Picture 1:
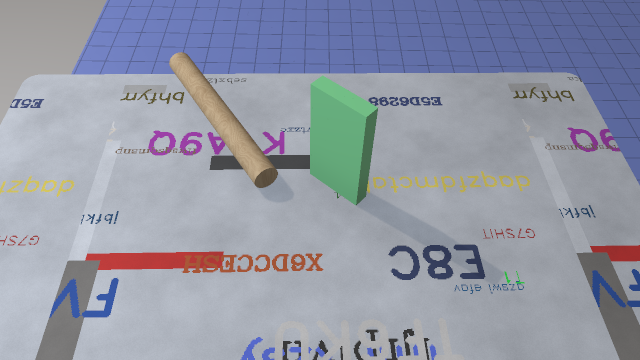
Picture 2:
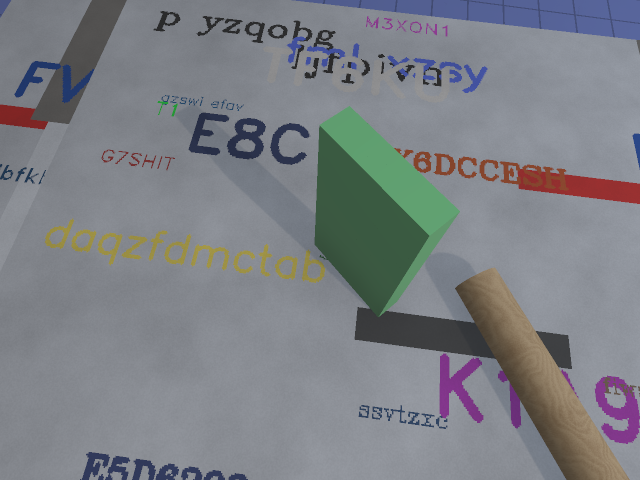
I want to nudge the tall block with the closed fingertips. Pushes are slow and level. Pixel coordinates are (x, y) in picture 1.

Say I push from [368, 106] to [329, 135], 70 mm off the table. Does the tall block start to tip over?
Yes
